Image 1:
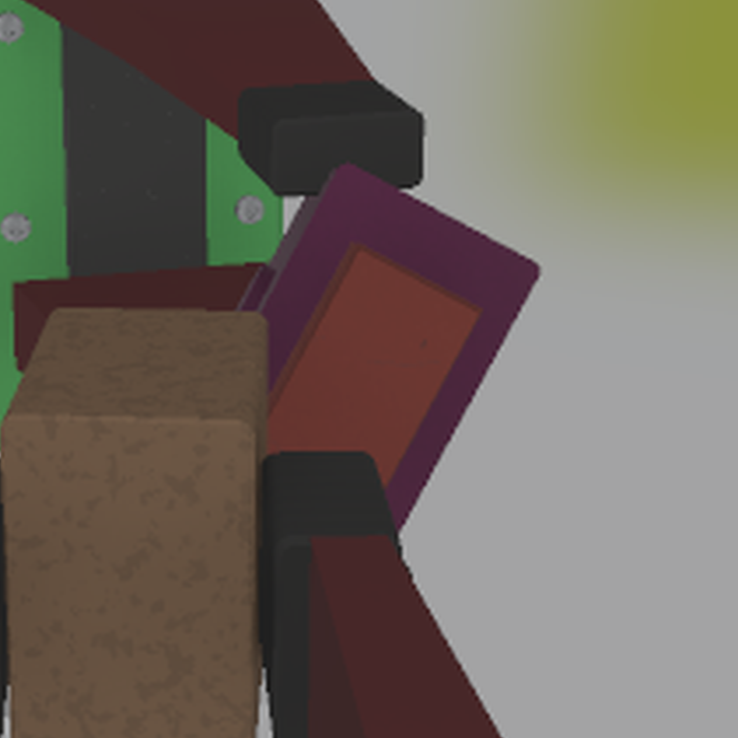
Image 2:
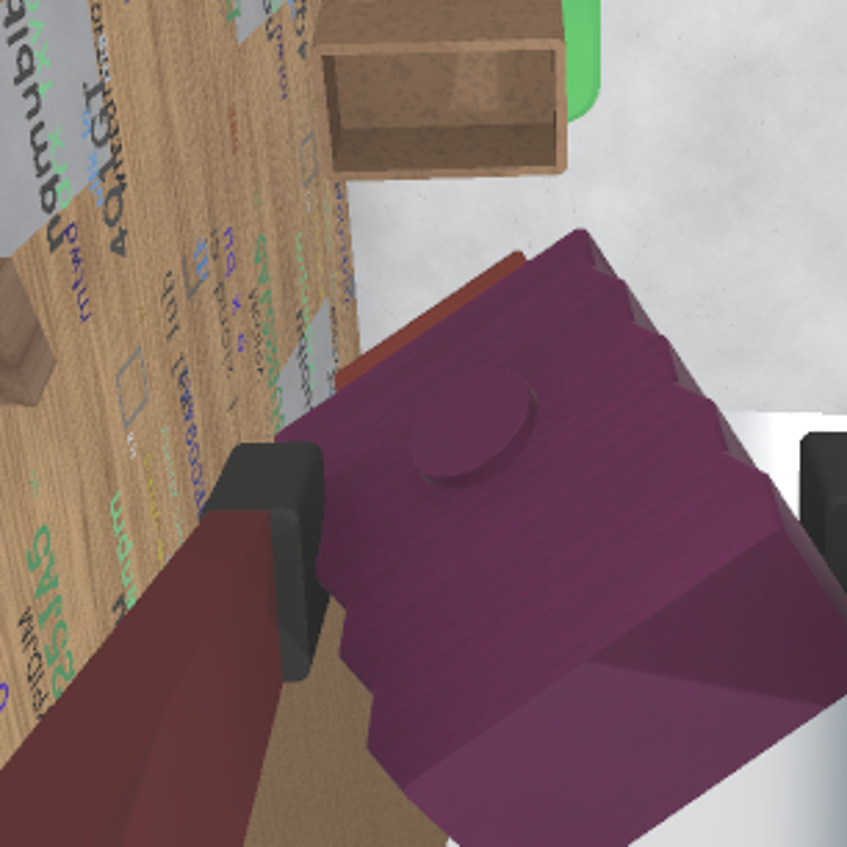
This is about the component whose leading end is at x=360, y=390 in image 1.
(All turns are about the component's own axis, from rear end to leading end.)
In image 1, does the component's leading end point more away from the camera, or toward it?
toward

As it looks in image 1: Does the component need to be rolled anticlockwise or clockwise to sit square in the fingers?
anticlockwise
